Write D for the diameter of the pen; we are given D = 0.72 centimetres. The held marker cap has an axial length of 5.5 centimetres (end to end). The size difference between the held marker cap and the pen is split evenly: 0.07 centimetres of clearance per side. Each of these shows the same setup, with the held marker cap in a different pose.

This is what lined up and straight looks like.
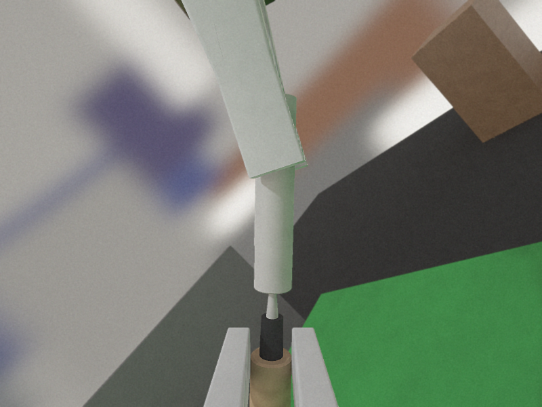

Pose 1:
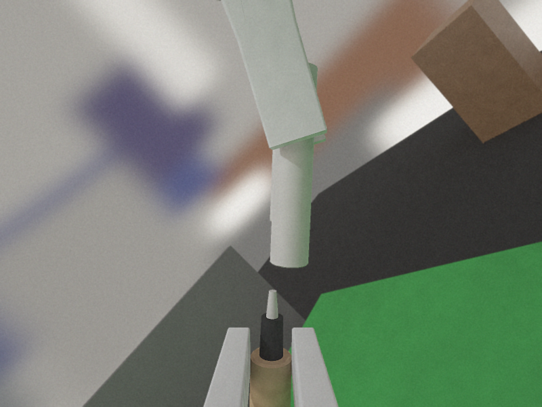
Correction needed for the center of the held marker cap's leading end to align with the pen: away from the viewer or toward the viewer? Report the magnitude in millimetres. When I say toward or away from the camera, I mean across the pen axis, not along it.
0.6 mm away

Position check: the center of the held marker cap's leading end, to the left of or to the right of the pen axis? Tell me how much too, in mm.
4.6 mm right

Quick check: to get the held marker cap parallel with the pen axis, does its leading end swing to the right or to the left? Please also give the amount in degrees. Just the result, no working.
1 degree right

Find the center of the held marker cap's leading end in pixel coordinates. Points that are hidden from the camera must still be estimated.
(289, 262)

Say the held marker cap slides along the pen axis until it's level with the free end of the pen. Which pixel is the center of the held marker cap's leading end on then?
(288, 292)

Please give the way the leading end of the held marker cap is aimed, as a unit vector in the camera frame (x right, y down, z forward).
[-0.04, 1.00, 0.08]

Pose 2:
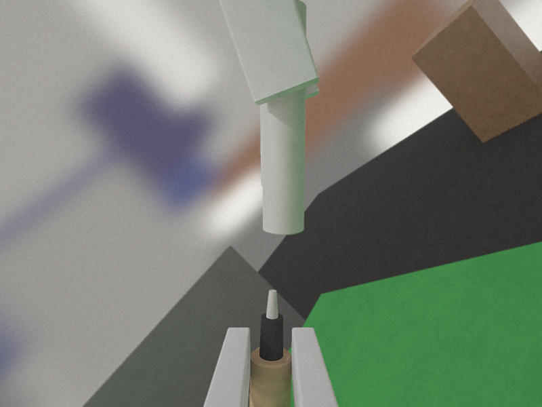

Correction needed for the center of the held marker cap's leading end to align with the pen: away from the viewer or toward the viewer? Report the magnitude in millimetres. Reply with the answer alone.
6.7 mm away

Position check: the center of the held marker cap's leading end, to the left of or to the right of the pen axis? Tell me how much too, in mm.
2.6 mm right

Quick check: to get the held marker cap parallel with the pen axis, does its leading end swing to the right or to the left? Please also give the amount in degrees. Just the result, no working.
1 degree left

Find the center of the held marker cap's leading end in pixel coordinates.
(283, 229)

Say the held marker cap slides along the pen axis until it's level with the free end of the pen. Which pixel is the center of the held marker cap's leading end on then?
(281, 299)

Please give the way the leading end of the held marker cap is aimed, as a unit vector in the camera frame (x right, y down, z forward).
[0.01, 0.98, 0.18]

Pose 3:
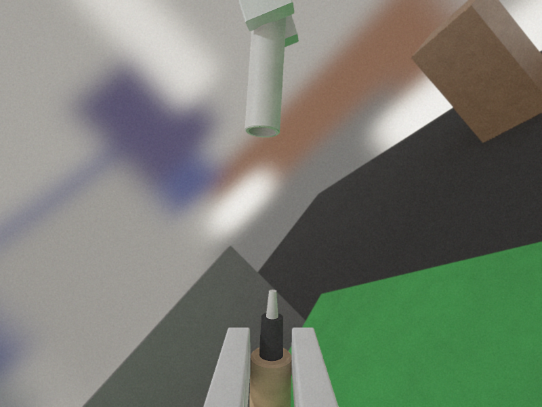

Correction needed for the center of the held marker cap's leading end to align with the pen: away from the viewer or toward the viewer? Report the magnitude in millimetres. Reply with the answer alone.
9.2 mm toward

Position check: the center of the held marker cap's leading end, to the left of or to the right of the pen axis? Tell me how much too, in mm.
4.3 mm left

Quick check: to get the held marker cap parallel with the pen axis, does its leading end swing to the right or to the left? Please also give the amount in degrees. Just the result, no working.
2 degrees right

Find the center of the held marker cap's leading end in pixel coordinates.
(262, 132)

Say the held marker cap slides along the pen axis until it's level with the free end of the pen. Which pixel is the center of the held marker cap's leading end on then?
(259, 281)

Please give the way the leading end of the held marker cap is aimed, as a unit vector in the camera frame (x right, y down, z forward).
[-0.06, 0.99, -0.11]

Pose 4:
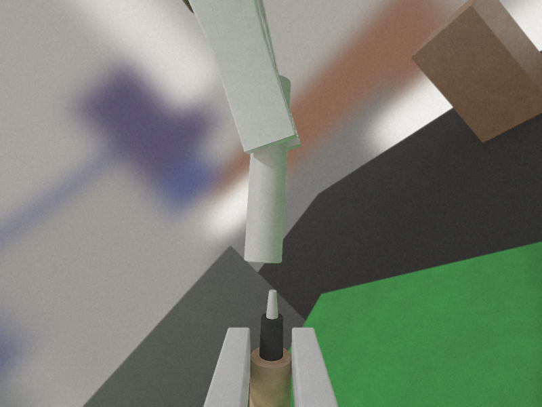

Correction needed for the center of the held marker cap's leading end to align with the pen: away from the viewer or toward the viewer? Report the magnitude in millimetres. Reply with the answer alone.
0.6 mm toward

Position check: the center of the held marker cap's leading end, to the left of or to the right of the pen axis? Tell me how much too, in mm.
3.1 mm left

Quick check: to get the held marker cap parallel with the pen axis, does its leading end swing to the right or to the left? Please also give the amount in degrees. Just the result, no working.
2 degrees right

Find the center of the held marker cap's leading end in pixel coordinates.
(262, 261)

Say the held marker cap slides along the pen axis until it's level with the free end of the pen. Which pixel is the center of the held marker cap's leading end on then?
(262, 290)

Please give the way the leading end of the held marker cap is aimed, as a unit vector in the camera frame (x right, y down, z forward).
[-0.06, 0.99, -0.10]

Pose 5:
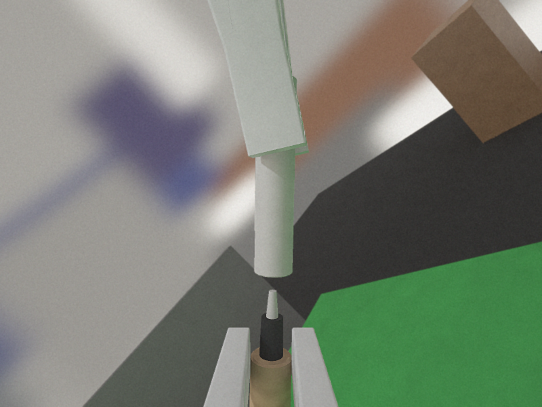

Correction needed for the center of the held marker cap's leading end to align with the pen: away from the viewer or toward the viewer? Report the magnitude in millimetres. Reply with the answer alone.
0.7 mm away

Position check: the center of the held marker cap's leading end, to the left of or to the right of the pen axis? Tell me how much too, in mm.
0.0 mm

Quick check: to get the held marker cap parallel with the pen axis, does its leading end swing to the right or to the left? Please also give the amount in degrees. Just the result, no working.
0 degrees

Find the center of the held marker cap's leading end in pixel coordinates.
(273, 272)

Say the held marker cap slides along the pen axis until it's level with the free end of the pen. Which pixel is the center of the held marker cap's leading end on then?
(272, 291)

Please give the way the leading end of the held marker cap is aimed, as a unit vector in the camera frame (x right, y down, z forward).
[-0.02, 1.00, 0.06]

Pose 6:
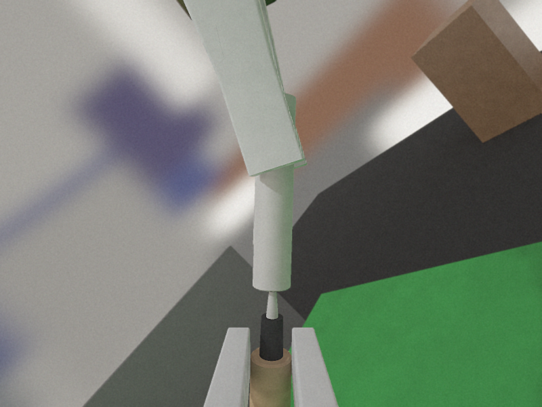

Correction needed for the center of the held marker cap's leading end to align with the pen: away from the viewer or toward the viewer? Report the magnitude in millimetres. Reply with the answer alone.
0.6 mm away

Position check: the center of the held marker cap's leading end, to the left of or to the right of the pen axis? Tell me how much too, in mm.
0.4 mm left

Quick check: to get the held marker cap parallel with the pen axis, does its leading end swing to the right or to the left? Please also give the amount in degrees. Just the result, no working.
0 degrees

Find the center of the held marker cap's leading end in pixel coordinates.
(271, 286)

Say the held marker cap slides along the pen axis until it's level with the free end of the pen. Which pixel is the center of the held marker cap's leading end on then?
(271, 291)

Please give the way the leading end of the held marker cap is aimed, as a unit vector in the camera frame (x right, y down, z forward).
[-0.03, 1.00, 0.01]

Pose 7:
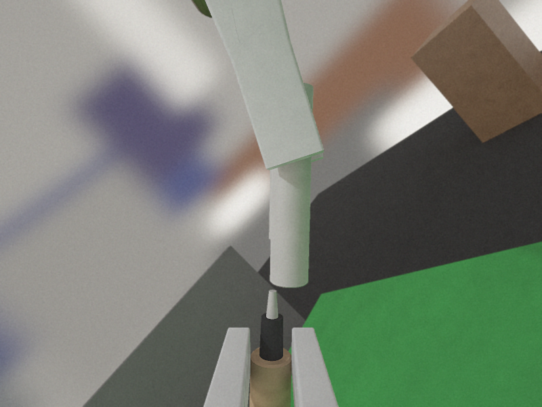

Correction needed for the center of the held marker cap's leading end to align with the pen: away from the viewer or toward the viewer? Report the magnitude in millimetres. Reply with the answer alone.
0.8 mm away

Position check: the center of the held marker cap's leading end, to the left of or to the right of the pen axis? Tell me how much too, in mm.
4.7 mm right

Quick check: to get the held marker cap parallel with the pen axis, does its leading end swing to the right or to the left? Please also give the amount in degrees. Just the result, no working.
0 degrees

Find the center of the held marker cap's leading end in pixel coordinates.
(288, 281)

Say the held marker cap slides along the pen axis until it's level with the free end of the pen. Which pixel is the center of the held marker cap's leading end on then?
(288, 292)

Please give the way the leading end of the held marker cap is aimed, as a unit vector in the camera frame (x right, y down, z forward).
[-0.02, 1.00, 0.09]
